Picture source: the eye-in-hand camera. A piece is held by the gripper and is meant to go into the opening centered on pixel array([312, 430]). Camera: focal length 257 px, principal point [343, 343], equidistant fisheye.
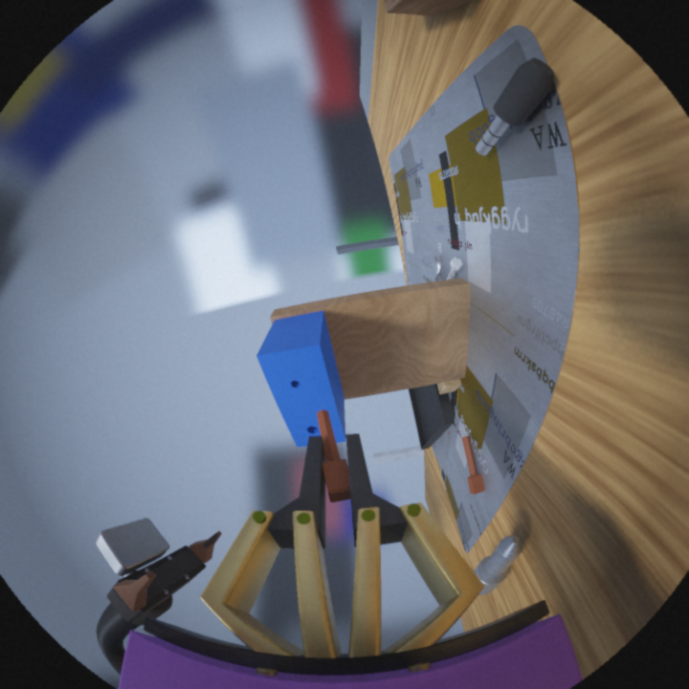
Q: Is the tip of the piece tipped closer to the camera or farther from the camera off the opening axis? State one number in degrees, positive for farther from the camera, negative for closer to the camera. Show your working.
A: If it were straight, the piece would be seen about 45° from end-on
It's seen about 43° from end-on
Its rear end leans 45 - 43 = 2° closer to the camera, so its tip points farther from the camera
Final answer: 2
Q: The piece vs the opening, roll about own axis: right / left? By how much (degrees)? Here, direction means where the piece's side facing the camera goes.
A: Unclear from this view: somewhere between 17 degrees left and 15 degrees right. A closer look or another angle would help.
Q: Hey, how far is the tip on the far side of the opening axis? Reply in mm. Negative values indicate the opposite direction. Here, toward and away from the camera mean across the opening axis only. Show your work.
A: Tip at [322, 414], opening at [312, 430]
Gap along the axis ≈ 11.2 mm
Pushed straight in, it lands at [323, 400]
Its miss has a component of 30.3 px closer to the camera
Scale that way ≈ 1.16 px/mm
Offset = 30.3 / 1.16 = 26.1 mm
Final answer: -26.1
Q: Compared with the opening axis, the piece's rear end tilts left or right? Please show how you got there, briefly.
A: Tip at [322, 414]
50 mm back along its center line: [341, 495]
If it were straight, that would be at [318, 498]
The difference has a component of 22.3 px right
At about 2.51 px/mm, that's 22.3 / 2.51 = 8.9 mm
Its rear end leans asin(8.9 / 50) = 10° that way, so its tip points left
Final answer: Right
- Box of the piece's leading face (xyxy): [316, 409, 328, 418]
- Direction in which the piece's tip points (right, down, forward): [-0.20, -0.45, 0.87]
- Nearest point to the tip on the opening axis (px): [311, 443]
